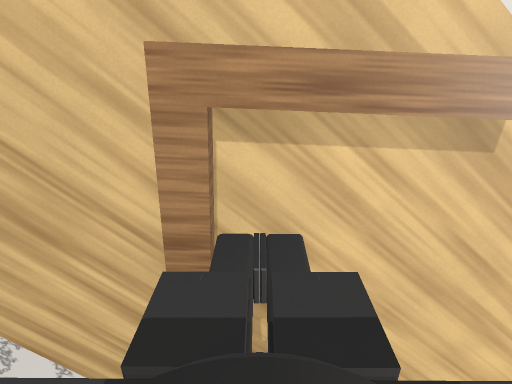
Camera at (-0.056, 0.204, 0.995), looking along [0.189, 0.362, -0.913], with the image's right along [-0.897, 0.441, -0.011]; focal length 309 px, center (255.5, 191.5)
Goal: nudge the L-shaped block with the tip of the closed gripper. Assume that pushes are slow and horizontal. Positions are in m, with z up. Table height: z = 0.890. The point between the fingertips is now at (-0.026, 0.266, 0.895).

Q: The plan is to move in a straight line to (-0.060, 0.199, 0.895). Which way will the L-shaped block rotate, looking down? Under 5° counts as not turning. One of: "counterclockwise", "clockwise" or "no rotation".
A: no rotation

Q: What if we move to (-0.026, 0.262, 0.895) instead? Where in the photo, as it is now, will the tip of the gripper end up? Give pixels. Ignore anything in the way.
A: (255, 241)
